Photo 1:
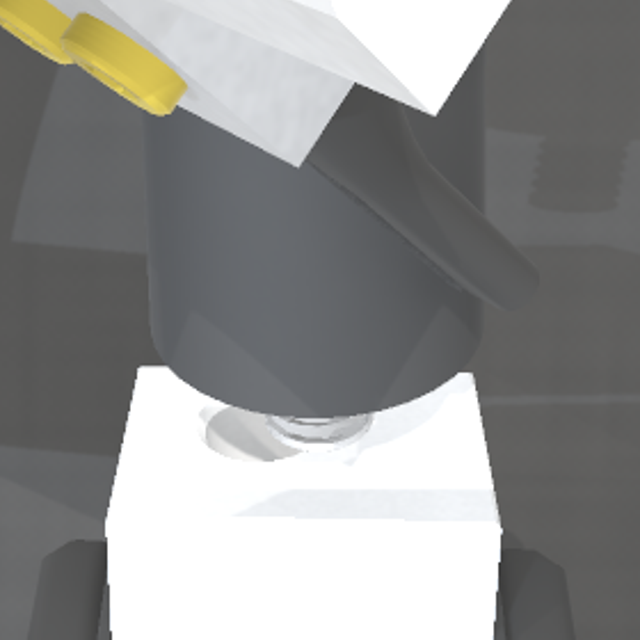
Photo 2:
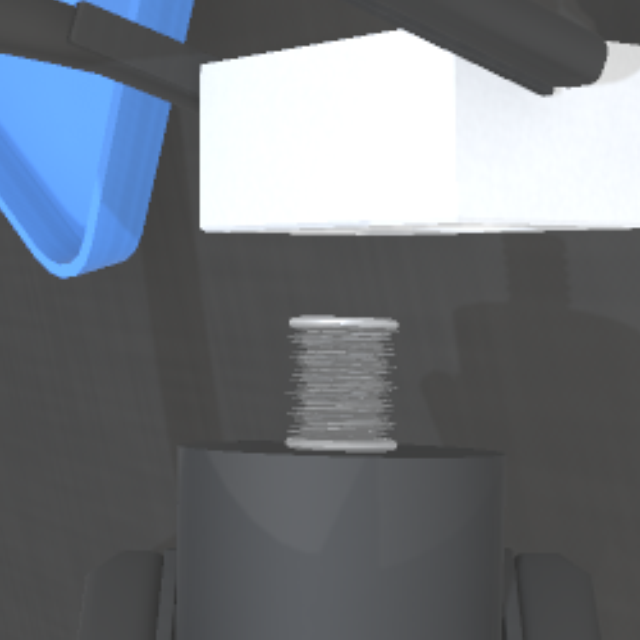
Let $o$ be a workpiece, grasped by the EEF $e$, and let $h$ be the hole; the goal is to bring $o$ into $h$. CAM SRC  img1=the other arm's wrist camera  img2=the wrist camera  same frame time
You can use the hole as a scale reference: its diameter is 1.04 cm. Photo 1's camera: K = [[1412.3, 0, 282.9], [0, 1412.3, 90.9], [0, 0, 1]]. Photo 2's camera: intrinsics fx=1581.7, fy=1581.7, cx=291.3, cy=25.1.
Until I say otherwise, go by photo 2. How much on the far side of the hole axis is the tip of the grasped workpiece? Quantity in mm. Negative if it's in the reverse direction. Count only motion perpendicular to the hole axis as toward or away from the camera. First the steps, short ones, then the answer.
Photo 2: tip at (343, 318), hole at (471, 229)
Photo 1: tip at (318, 418), hole at (258, 423)
Let g be the gap along the axis, d the offset away from photo 2's camera, and s the offset to the right in photo 2
s ≈ -11.4 mm
In photo 2 it looks 7.8 mm out along the axis: 1.0 g + 0.03 d = 7.8
In photo 1 it looks 5.3 mm across the axis (right is positive): 0.76 d - 0.65 s = 5.3
Solving: g = 7.9 mm, d = -2.8 mm
Answer: -2.8
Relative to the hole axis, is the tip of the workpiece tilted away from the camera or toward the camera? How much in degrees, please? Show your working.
Tip at (343, 318)
20 mm back along its center line: (339, 557)
If it were straight, that would be at (345, 555)
The difference has a component of 2.7 px toward the camera
At about 2.11 px/mm, that's 2.7 / 2.11 = 1.3 mm
Its rear end leans asin(1.3 / 20) = 4° that way, so its tip points away from the camera
Answer: Away, 4°
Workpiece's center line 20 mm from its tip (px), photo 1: (315, 222)
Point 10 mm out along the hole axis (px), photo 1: (258, 334)
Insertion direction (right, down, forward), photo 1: [-0.01, 0.93, 0.37]
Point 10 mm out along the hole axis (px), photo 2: (473, 342)
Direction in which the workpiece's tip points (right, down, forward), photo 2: [0.03, -0.98, 0.22]
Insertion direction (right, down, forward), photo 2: [0.00, -0.99, 0.16]
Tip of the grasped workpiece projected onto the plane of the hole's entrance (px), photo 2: (343, 228)
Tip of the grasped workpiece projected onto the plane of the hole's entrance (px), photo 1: (317, 491)
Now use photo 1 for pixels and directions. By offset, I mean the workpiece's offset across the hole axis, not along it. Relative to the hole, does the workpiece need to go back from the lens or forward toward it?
Back from the lens, 10.3 mm.
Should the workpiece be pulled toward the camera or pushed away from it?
pushed
